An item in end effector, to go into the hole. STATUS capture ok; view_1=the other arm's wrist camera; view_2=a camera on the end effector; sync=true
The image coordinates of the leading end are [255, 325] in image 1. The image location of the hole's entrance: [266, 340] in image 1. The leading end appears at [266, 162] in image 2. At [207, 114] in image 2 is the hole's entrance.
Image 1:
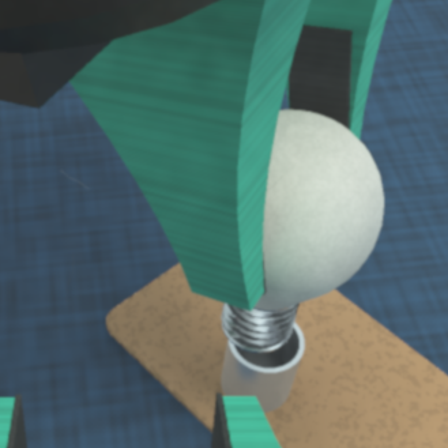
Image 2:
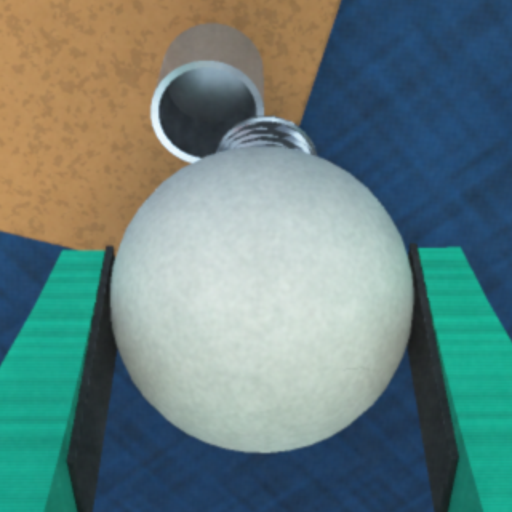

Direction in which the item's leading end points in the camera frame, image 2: [0.01, -0.42, 0.91]
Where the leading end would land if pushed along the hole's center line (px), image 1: [246, 367]
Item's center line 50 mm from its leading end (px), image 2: [260, 351]
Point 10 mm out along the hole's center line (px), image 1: [271, 318]
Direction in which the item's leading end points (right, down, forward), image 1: [0.00, 0.59, 0.81]
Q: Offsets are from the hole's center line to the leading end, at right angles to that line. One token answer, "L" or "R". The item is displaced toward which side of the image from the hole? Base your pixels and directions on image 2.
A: R
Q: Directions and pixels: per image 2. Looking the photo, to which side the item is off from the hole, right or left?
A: Right
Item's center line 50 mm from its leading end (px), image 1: [294, 163]
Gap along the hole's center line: 18.8 mm
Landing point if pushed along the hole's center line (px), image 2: [265, 116]
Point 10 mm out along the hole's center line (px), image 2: [204, 136]
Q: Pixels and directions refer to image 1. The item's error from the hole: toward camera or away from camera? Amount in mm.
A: Toward camera, 9.8 mm.
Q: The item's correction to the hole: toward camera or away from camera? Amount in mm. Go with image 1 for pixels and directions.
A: Away from camera, 9.8 mm.
